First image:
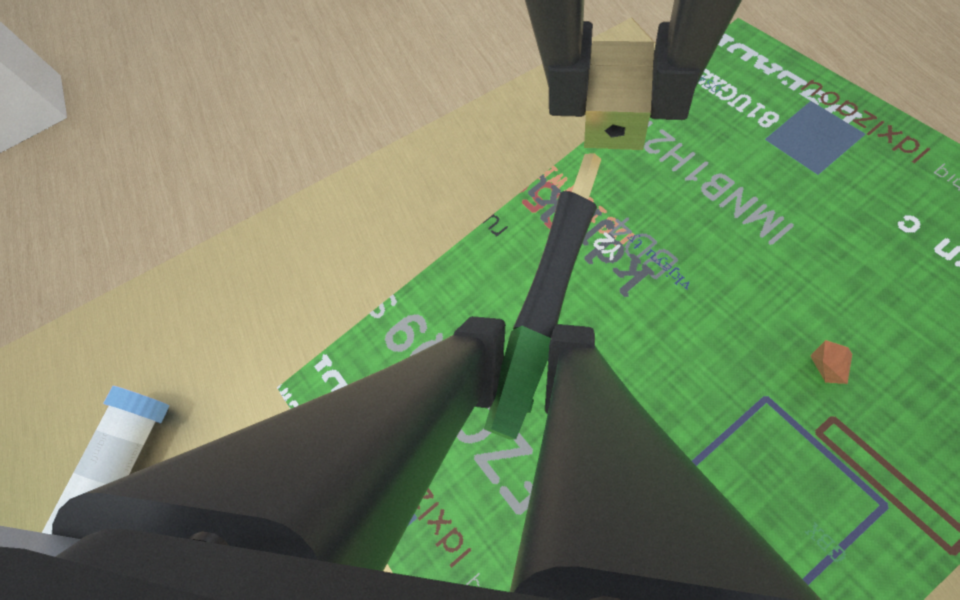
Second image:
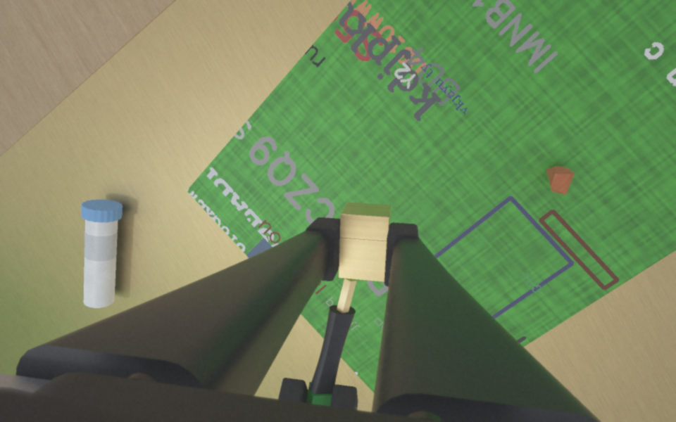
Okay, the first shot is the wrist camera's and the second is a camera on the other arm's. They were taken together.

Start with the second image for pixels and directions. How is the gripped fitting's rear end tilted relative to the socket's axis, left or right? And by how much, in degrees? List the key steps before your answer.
Tip at [350, 278]
50 mm back along its center line: [324, 380]
If it were straight, that would be at [346, 386]
The difference has a component of 23.3 px left
At about 2.34 px/mm, that's 23.3 / 2.34 = 10.0 mm
Its rear end leans asin(10.0 / 50) = 12° that way, so its tip points right
Answer: 12° left
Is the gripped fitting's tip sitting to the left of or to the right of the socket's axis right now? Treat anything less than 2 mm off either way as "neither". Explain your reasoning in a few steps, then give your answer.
Tip at [350, 278], socket at [364, 270]
Gap along the axis ≈ 6.0 mm
Pushed straight in, it lands at [351, 264]
Its miss has a component of 13.3 px left
Scale that way ≈ 2.62 px/mm
Offset = 13.3 / 2.62 = 5.1 mm
Answer: left
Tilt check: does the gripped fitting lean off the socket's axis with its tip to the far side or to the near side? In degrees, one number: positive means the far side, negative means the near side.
-2
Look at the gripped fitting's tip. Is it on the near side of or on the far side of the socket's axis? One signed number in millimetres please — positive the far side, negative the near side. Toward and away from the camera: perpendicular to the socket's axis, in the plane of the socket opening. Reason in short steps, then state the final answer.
The second image: tip at [350, 278], socket at [364, 270]
The first image: tip at [592, 157], socket at [615, 131]
Let g be the gap along the axis, d the offset away from the second image's camera, and s the offset to the right in the second image
s ≈ -5.1 mm
In the second image it looks 3.5 mm out along the axis: 0.91 g - 0.41 d - 0.01 s = 3.5
In the first image it looks 7.3 mm out along the axis: 0.8 g + 0.6 d + 0.08 s = 7.3
Solving: g = 6.0 mm, d = 4.9 mm
Answer: 4.9
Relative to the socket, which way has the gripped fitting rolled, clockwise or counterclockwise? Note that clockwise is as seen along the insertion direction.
clockwise
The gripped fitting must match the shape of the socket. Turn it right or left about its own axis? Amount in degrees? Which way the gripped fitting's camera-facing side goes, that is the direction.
26° left
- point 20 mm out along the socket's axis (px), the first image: [610, 194]
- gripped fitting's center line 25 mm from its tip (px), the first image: [566, 235]
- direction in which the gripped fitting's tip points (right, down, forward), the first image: [0.33, -0.89, 0.30]
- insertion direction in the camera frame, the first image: [0.14, -0.93, 0.35]
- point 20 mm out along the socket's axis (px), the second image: [362, 317]
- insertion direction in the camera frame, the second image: [0.02, -0.96, -0.28]
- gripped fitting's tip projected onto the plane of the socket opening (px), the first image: [594, 140]
